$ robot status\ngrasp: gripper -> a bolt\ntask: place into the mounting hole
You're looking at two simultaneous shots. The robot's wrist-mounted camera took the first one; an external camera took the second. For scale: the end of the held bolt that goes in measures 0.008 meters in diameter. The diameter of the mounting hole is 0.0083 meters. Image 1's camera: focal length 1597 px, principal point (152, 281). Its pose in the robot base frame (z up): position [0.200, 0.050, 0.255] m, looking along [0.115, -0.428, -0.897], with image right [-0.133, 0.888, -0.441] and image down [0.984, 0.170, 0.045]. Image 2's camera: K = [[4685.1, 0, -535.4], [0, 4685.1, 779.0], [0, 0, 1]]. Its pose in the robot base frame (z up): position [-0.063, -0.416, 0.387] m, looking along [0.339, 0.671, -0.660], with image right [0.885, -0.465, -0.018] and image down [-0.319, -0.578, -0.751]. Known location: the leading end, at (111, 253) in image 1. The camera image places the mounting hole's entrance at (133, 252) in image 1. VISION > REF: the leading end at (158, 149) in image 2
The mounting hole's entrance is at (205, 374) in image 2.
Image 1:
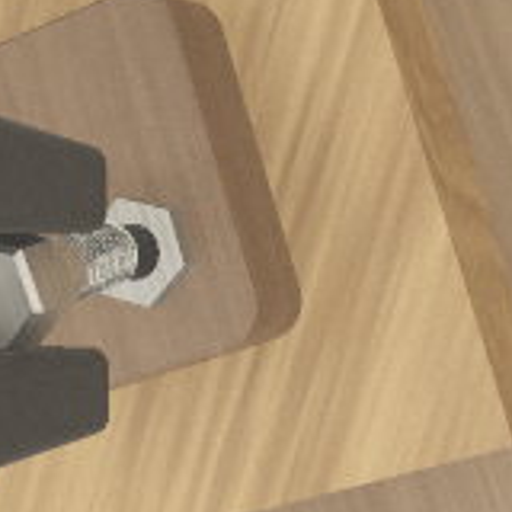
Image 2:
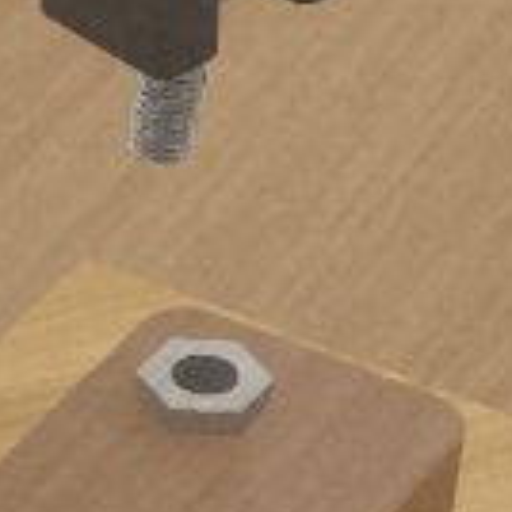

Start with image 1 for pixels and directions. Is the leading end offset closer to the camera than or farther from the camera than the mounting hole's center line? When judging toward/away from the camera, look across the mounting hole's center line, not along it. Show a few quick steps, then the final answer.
Image 1: leading end at (111, 253), mounting hole at (133, 252)
Image 2: leading end at (158, 149), mounting hole at (205, 374)
Let g be the gap along the axis, d the offset away from image 1's camera, and s the offset downward in image 1
s ≈ 0.0 mm
In image 1 it looks 2.8 mm out along the axis: 0.45 g + 0.89 d = 2.8
In image 2 it looks 25.8 mm out along the axis: 0.81 g - 0.37 d + 0.46 s = 25.8
Solving: g = 27.0 mm, d = -10.5 mm
=> Closer

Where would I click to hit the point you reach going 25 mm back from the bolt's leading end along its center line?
(9, 288)

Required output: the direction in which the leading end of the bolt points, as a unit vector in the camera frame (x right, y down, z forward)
[0.43, -0.17, 0.88]

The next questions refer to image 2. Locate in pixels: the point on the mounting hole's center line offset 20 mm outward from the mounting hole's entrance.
(219, 237)

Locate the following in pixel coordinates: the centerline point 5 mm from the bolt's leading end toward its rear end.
(165, 112)

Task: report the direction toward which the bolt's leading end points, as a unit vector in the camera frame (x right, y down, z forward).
[-0.08, 0.80, 0.60]

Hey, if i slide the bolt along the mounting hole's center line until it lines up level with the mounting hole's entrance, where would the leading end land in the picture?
(140, 336)

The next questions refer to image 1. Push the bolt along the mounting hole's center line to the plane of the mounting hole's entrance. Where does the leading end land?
(200, 247)

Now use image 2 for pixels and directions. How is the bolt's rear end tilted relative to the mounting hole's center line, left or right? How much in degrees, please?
Right, 5°

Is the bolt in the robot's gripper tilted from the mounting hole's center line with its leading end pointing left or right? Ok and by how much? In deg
Left, 5°
